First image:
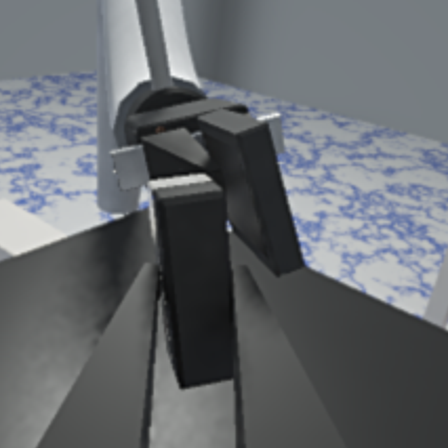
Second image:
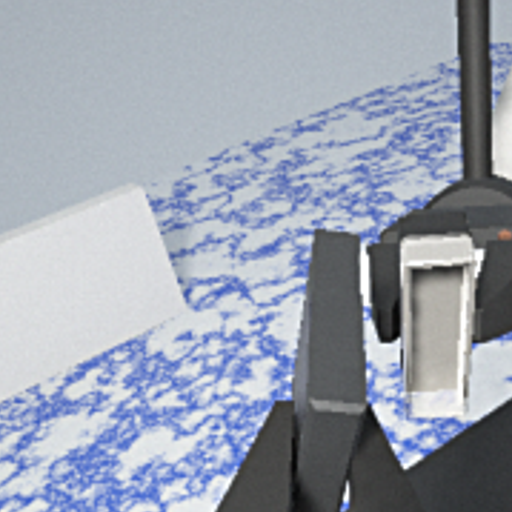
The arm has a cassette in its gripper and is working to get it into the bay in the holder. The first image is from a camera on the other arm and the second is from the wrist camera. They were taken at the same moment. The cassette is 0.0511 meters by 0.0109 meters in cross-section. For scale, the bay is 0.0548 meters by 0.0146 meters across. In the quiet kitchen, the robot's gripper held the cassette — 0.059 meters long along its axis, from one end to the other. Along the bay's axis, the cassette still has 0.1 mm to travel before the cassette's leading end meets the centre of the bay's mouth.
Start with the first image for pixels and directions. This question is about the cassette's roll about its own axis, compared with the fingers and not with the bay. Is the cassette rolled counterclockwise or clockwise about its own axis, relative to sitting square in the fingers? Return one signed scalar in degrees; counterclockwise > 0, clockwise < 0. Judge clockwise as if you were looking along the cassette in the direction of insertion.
-7
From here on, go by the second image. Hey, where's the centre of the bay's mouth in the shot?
(438, 348)
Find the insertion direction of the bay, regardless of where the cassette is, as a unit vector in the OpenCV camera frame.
[0.01, -0.69, 0.73]
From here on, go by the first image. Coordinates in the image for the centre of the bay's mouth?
(185, 267)
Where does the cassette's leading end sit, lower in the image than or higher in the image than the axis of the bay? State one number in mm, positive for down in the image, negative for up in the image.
-19
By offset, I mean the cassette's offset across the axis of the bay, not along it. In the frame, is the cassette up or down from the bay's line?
It's up from the line in the frame.
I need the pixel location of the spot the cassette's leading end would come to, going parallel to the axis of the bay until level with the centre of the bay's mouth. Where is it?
(274, 204)
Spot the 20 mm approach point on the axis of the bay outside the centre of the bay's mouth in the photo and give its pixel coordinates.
(174, 247)
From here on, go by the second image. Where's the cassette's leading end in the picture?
(322, 309)
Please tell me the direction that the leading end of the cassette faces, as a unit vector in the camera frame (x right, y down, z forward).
[0.01, -0.69, 0.73]
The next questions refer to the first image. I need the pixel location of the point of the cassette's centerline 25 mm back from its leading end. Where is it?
(250, 188)
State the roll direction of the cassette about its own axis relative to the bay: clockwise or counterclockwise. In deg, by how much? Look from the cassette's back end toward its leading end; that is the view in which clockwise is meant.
13 degrees clockwise
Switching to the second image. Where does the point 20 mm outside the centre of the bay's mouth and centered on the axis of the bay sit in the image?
(446, 400)
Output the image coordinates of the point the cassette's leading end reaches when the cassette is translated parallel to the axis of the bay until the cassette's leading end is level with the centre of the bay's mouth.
(322, 309)
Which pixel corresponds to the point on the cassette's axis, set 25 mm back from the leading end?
(322, 376)
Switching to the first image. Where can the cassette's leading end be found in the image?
(274, 204)
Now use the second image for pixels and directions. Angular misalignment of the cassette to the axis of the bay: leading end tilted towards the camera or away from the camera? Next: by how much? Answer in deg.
0 degrees
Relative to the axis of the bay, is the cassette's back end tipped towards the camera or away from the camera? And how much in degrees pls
0 degrees
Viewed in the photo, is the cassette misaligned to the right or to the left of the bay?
Left
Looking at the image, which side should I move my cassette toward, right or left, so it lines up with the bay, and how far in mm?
Right, 30 mm
